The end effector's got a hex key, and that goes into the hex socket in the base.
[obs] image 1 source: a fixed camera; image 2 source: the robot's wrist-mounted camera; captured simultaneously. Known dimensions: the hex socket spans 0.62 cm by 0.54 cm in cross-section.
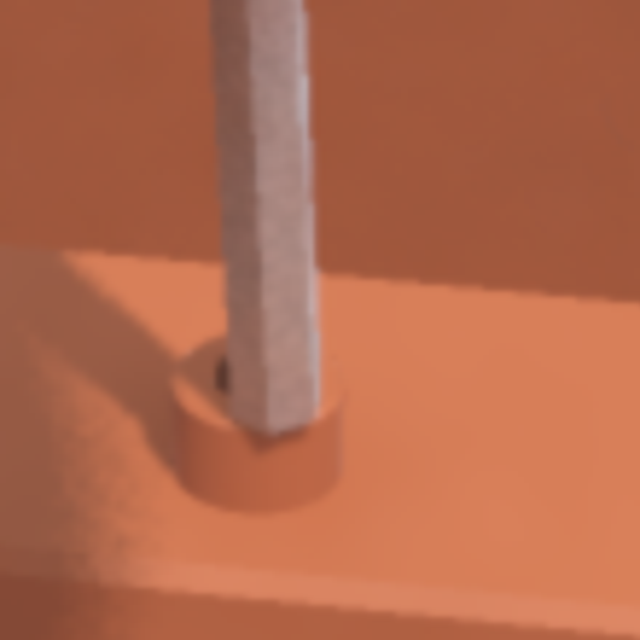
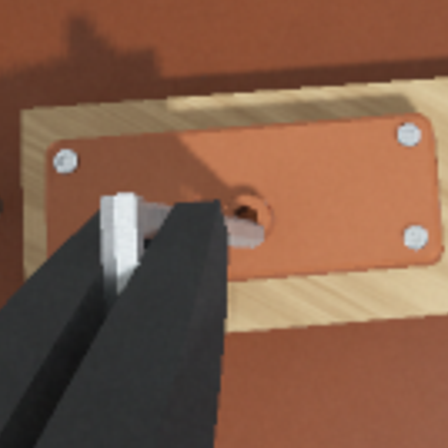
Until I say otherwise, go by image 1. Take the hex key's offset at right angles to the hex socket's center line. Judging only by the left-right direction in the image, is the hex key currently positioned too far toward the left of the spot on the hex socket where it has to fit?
No
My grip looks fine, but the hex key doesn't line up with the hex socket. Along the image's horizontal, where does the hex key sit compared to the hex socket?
To the right of it.
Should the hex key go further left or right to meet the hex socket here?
left
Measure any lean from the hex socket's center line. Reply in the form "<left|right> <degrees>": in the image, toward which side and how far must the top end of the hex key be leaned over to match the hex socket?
right 3
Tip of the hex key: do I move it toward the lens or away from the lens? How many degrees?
Toward the lens, 2°
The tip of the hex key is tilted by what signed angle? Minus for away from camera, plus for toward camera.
-2°
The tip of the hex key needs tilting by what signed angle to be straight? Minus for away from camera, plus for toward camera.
+2°
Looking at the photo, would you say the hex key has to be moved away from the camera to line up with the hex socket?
Yes
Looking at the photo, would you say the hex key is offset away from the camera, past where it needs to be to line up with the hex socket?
No
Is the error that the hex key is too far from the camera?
No
